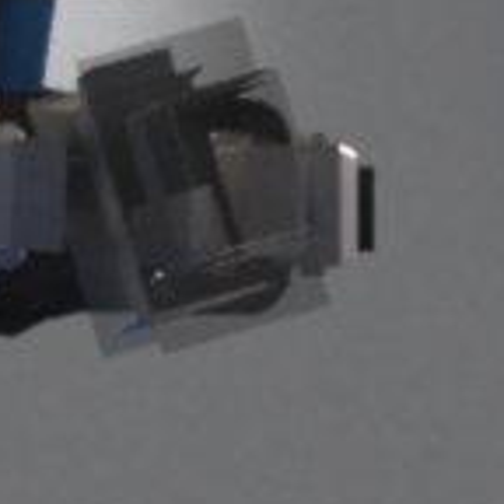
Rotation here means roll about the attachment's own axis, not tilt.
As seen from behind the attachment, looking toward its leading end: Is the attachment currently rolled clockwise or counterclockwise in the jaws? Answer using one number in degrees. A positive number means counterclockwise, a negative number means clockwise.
-17

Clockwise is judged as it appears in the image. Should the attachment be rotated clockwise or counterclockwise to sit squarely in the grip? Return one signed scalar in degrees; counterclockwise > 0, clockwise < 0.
-17

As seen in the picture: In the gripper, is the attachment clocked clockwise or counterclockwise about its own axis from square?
counterclockwise
